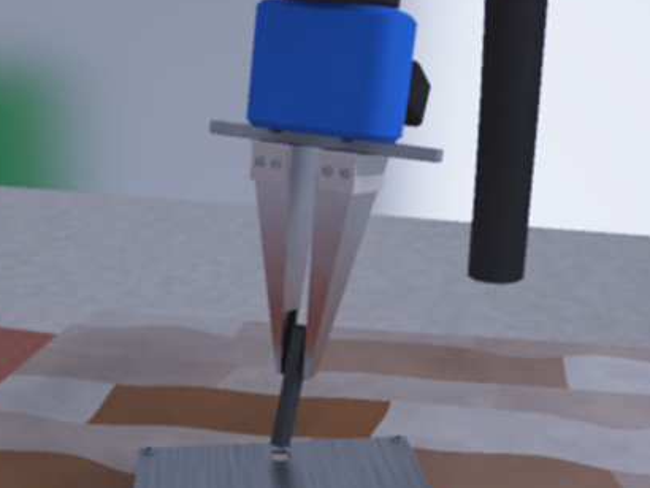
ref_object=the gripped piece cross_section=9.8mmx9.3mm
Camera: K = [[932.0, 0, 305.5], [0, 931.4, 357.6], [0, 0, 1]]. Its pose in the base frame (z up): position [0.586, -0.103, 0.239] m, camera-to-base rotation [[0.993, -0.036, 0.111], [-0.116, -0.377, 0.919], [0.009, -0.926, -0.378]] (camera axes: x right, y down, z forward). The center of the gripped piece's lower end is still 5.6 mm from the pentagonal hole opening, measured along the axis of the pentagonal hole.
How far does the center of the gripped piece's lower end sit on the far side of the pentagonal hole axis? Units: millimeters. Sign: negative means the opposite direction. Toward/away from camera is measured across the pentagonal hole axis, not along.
1.5
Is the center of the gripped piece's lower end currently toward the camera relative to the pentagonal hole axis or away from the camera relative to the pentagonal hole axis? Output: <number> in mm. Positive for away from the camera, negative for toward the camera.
1.5
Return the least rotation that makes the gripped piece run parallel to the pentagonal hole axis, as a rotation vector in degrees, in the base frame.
[0, -10, 0]
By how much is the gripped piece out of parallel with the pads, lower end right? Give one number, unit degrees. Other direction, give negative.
-6
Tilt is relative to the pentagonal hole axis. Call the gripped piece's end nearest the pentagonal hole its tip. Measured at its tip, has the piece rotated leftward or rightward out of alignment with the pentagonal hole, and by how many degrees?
Leftward, 10°
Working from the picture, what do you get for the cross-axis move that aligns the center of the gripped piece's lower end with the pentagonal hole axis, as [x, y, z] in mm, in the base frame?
[0.0, -1.5, 0.0]
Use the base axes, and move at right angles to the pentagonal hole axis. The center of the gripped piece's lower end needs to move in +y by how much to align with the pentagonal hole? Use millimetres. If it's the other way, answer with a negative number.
-1.5
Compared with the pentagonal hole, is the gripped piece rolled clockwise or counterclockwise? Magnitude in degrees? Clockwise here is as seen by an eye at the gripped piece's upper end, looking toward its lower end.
Hard to tell from this view: somewhere between 26° clockwise and 12° counterclockwise. A closer look or another angle would help.
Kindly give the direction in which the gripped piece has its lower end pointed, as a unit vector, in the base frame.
[-0.18, 0.01, -0.98]
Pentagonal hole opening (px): (280, 455)
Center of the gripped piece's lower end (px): (279, 443)
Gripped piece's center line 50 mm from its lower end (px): (298, 352)
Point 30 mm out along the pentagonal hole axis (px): (279, 400)
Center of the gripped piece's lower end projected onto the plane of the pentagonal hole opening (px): (279, 453)
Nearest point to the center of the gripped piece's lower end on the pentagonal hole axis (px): (280, 445)
